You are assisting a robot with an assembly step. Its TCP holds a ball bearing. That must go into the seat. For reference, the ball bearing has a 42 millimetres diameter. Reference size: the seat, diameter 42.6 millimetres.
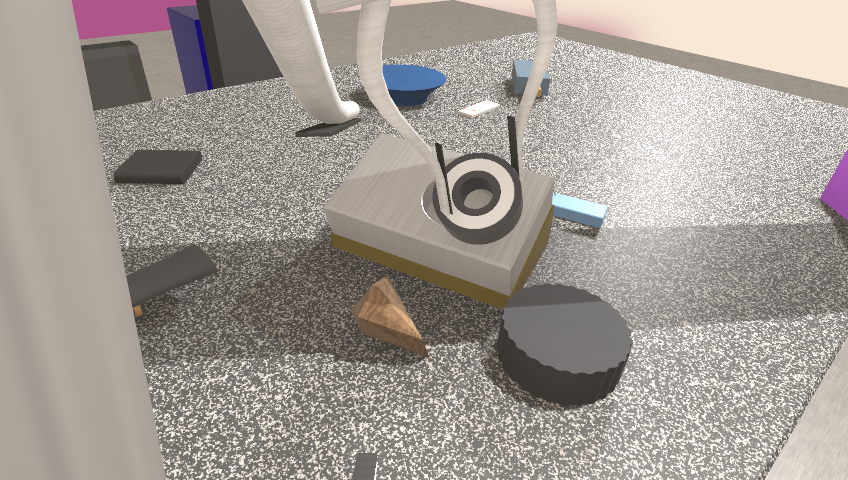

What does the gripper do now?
Swing the ball bearing's back end 7 degrees to the right and 20 degrees away from the viewer, pivoting on its leading end. Shift the ball bearing 10.1 mm to the left and 24.2 mm away from the viewer. Then guide it straight in.
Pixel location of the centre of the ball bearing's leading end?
(479, 204)
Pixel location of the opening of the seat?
(460, 197)
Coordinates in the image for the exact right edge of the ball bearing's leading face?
(522, 198)
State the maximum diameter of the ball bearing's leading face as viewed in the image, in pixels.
85 px
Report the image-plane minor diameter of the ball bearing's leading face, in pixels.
78 px
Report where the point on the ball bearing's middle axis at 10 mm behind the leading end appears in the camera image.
(477, 196)
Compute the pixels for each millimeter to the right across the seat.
1.8
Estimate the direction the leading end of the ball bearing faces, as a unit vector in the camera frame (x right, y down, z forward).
[0.23, 0.29, 0.93]
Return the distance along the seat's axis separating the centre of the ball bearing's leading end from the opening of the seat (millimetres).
20.6 mm
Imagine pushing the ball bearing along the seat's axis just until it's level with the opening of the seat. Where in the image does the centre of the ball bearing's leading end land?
(481, 229)
